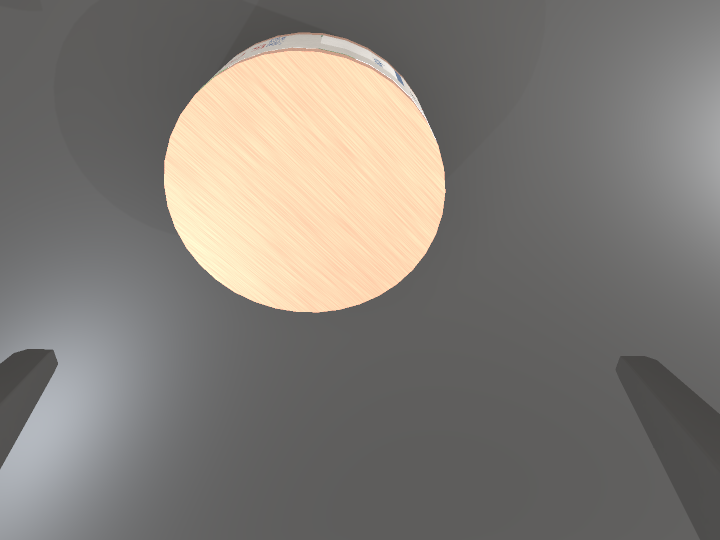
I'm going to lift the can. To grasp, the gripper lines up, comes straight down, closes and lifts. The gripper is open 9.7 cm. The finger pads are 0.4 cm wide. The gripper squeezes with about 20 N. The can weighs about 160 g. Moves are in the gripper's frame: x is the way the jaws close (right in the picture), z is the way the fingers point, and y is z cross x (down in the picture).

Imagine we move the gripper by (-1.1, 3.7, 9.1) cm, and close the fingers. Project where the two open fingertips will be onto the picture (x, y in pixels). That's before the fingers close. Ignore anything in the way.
(173, 267) and (448, 271)

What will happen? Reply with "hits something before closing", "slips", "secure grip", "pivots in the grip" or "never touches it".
slips

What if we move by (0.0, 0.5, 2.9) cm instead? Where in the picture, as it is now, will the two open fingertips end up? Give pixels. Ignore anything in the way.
(122, 288) and (557, 295)

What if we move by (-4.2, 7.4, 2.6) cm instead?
(16, 497) and (362, 498)

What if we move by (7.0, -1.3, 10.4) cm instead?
(410, 120) and (701, 127)

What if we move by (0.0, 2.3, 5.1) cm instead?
(164, 298) and (516, 303)

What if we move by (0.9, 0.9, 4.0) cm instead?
(178, 277) and (571, 283)

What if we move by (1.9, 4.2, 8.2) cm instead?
(256, 295) and (535, 299)
